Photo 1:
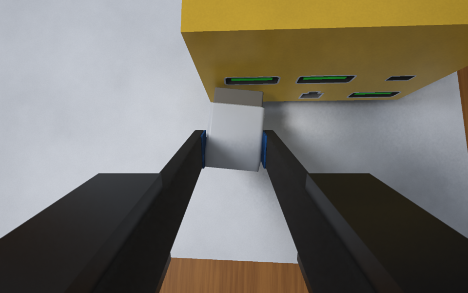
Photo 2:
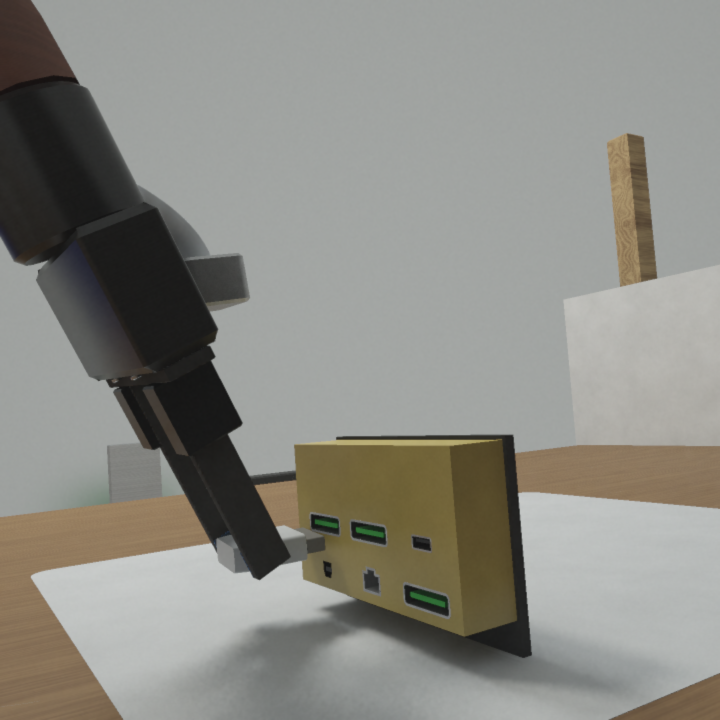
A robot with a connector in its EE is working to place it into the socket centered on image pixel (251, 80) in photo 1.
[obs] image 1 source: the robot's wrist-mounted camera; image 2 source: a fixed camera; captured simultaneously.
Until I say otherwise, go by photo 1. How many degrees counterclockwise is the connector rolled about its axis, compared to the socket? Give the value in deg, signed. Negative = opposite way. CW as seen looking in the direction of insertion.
-2
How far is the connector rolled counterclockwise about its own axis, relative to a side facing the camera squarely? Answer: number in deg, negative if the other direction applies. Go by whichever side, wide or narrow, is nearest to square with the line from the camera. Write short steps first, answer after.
Across its leading end, its midline runs from (215, 89) to (263, 93)
Square to the camera, that would run from (215, 89) to (262, 93)
So it's rolled about 1° counterclockwise
So: 1
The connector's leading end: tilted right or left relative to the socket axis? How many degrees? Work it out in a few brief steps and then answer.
Leading end at (239, 91)
30 mm back along its center line: (234, 140)
If it were straight, that would be at (239, 140)
The difference has a component of 5.0 px left
At about 1.7 px/mm, that's 5.0 / 1.7 = 2.9 mm
Its rear end leans asin(2.9 / 30) = 6° that way, so its leading end points right
So: right, 6°
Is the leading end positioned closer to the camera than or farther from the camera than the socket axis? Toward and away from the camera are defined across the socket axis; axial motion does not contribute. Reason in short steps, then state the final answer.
Photo 1: leading end at (239, 91), socket at (251, 80)
Photo 2: leading end at (313, 538), socket at (324, 524)
Let g be the gap along the axis, d the offset away from photo 1's camera, and s the offset to the right in photo 1
s ≈ -7.4 mm
In photo 1 it looks 5.8 mm out along the axis: 0.9 g + 0.44 d + 0.02 s = 5.8
In photo 2 it looks 6.3 mm across the axis (down is positive): 0.99 d + 0.15 s = 6.3
Solving: g = 2.9 mm, d = 7.5 mm
So: farther
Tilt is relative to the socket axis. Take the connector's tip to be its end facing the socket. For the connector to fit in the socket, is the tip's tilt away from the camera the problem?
No
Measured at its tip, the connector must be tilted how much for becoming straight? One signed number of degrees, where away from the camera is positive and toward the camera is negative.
+2°
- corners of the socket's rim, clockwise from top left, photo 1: (225, 78), (279, 77), (276, 83), (226, 84)
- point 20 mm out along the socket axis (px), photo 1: (252, 115)
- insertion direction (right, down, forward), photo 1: [0.00, -0.99, 0.14]
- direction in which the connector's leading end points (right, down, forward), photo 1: [0.10, -0.99, 0.11]
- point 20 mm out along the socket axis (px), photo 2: (289, 529)
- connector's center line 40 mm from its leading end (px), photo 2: (239, 552)
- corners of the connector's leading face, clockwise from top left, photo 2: (302, 527), (324, 536), (325, 550), (303, 540)
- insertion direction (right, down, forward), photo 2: [0.84, -0.03, 0.54]
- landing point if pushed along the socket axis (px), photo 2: (318, 537)
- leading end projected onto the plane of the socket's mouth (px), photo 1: (239, 87)
